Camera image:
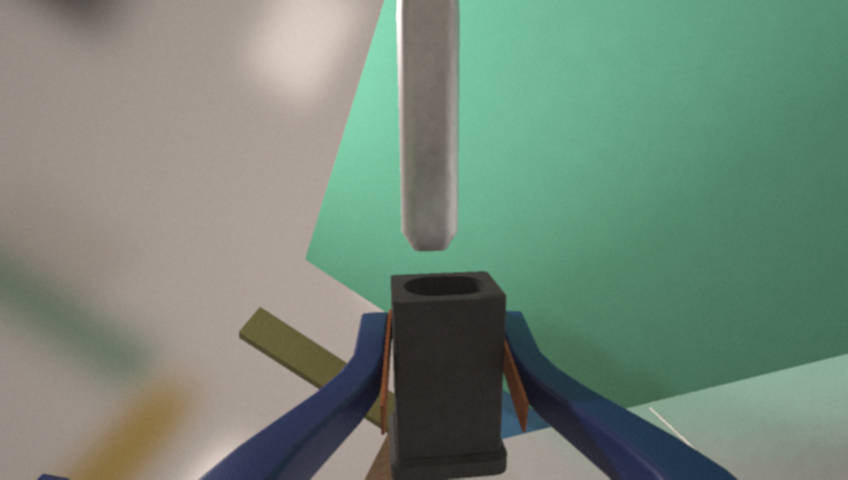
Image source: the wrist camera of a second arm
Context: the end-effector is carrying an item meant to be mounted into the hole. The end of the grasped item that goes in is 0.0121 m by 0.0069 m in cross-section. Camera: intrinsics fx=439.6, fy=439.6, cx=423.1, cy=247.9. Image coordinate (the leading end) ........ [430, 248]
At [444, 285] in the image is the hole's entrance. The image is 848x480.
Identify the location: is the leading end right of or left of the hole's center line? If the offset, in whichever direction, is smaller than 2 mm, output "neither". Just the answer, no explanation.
left
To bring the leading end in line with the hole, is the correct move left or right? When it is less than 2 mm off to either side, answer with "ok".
right
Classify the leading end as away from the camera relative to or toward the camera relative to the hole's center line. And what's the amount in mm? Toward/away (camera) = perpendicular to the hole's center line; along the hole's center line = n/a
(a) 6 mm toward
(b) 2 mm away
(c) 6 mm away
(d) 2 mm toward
b
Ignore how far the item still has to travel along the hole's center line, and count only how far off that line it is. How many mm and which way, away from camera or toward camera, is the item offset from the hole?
2 mm away from the camera.
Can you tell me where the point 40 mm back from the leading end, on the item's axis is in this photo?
[428, 49]
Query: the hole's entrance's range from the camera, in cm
9.6 cm
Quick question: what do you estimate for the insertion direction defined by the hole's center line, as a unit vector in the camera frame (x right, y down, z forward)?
[0.01, 0.97, 0.25]
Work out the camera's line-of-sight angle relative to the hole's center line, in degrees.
71°
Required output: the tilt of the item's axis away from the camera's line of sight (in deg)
75°
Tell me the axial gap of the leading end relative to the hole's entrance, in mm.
8 mm
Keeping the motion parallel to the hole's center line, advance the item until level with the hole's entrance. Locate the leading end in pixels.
[430, 282]
